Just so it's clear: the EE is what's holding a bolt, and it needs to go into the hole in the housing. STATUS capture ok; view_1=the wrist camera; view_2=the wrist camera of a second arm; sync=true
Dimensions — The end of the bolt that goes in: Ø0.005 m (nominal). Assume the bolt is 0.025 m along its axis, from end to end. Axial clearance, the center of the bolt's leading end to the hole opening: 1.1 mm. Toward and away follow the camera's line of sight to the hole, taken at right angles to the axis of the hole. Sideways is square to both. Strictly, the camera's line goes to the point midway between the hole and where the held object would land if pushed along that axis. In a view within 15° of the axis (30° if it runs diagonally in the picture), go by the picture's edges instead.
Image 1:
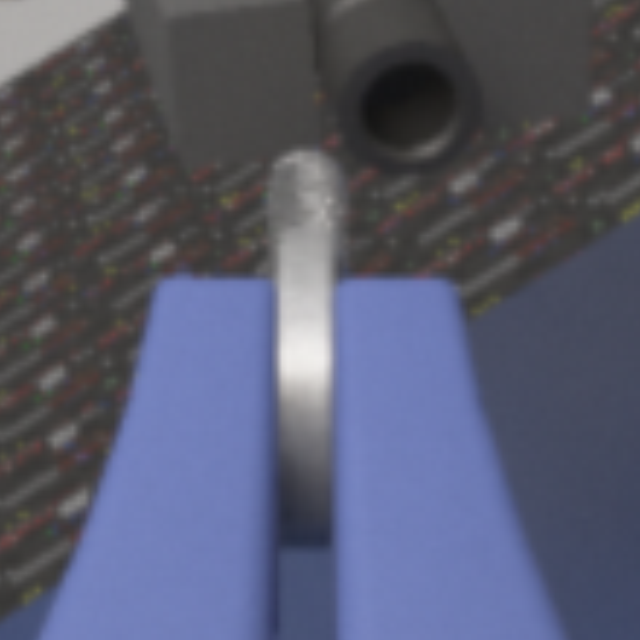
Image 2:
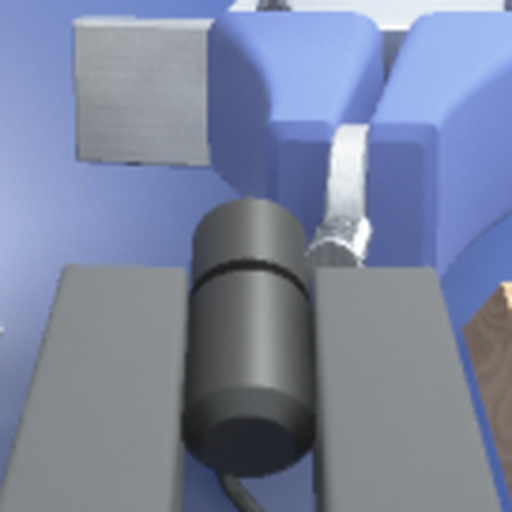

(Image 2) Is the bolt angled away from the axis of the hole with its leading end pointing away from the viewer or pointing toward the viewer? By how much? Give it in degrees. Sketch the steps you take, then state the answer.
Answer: Leading end at (331, 266)
20 mm back along its center line: (355, 205)
If it were straight, that would be at (321, 140)
The difference has a component of 57.8 px away from the viewer
At about 8.32 px/mm, that's 57.8 / 8.32 = 6.9 mm
Its back end leans asin(6.9 / 20) = 20° that way, so its leading end points toward the viewer
Final answer: 20 degrees toward

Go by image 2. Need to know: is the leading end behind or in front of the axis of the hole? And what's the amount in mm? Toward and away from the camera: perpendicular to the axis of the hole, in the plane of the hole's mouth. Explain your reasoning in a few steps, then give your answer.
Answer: Image 2: leading end at (331, 266), hole at (249, 244)
Image 1: leading end at (307, 178), hole at (410, 110)
Let g be the gap along the axis, d the offset away from image 2's camera, and s the offset to the right in image 2
s ≈ 6.8 mm
In image 2 it looks -1.9 mm out along the axis: 0.6 g - 0.8 d + 0.04 s = -1.9
In image 1 it looks 1.1 mm out along the axis: 0.47 g + 0.82 d - 0.33 s = 1.1
Solving: g = 1.0 mm, d = 3.5 mm
Final answer: 3.5 mm behind

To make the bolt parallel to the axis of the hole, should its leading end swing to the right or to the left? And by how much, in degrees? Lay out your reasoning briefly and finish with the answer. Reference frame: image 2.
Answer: Leading end at (331, 266)
20 mm back along its center line: (355, 205)
If it were straight, that would be at (321, 140)
The difference has a component of 32.2 px to the right
At about 10.2 px/mm, that's 32.2 / 10.2 = 3.2 mm
Its back end leans asin(3.2 / 20) = 9° that way, so its leading end points to the left
Final answer: 9 degrees right
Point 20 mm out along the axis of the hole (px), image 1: (483, 266)
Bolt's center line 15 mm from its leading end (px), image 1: (306, 373)
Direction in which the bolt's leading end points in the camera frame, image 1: [0.01, -0.62, 0.78]
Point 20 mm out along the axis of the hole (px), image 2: (250, 118)
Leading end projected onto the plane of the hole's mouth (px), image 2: (332, 273)
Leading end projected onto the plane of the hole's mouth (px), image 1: (305, 170)

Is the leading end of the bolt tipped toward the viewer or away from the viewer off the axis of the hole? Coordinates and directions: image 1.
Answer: Toward

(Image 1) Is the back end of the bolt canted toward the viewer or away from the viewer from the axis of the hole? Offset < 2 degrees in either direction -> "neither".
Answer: Away

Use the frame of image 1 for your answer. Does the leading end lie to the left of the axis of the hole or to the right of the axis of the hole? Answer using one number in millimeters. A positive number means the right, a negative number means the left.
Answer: -7.6

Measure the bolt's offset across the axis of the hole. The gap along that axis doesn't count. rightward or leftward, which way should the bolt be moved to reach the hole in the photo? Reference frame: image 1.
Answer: rightward
